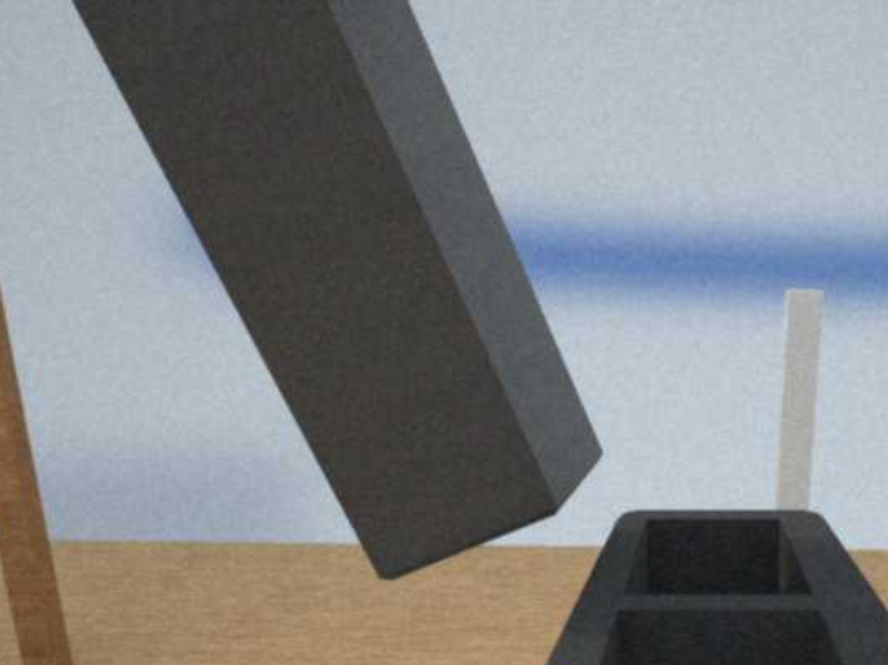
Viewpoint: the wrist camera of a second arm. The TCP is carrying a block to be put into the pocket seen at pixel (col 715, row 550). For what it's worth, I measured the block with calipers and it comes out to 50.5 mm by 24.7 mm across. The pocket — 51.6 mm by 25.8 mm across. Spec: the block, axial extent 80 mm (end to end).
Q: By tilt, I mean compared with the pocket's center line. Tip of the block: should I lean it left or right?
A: Left.

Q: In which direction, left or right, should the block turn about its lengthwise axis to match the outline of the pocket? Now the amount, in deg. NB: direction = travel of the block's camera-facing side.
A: 0°

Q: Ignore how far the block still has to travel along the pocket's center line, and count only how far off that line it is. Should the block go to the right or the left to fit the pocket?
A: It should go to the right.

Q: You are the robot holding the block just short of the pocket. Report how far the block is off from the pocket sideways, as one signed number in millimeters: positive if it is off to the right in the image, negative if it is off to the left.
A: -32 mm

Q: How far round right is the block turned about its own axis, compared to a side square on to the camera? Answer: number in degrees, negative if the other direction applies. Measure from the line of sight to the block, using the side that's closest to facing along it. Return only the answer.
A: -16

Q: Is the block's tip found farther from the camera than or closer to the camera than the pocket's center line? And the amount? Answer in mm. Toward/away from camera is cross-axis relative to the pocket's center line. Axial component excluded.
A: 4 mm closer

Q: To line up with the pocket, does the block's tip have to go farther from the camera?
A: Yes
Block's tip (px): (513,509)
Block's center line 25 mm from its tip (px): (439,352)
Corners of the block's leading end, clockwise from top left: (391,580), (485,506), (600,459), (555,515)
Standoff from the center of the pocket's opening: 8 mm
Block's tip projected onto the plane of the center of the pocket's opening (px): (516,561)
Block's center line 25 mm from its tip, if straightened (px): (502,339)
